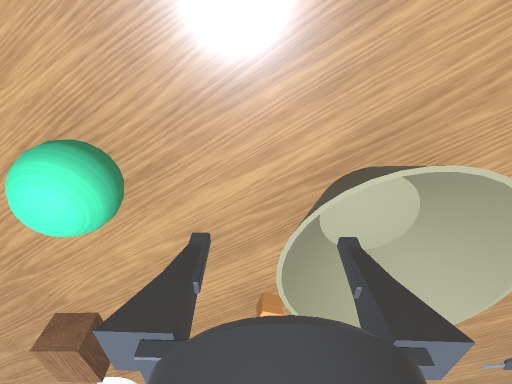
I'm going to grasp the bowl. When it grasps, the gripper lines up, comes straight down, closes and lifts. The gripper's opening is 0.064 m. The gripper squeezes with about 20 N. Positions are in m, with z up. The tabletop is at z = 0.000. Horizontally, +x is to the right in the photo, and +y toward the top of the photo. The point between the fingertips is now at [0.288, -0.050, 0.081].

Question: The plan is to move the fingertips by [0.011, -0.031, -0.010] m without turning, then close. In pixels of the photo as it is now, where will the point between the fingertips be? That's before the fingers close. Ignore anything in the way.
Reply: [289, 266]

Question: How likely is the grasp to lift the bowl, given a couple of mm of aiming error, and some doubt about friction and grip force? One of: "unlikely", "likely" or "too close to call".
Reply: unlikely
